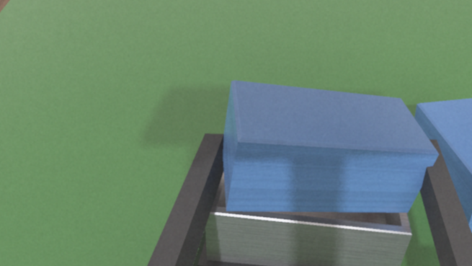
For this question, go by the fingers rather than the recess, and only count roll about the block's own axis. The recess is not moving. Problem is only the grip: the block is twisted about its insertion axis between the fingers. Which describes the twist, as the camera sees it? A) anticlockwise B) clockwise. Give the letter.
A

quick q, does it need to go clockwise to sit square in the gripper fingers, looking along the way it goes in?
yes

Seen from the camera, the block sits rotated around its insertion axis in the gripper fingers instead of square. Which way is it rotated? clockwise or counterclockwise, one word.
counterclockwise

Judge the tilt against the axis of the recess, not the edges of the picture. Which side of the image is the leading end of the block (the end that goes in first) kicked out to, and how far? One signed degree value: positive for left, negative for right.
7°

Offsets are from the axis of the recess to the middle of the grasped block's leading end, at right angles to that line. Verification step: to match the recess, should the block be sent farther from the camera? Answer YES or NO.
YES

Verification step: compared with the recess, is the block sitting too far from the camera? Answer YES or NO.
NO

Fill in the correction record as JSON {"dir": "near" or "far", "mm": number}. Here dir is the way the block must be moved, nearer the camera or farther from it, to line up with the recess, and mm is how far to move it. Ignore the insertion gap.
{"dir": "far", "mm": 4.3}

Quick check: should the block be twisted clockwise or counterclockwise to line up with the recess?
clockwise

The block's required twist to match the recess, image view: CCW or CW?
CW
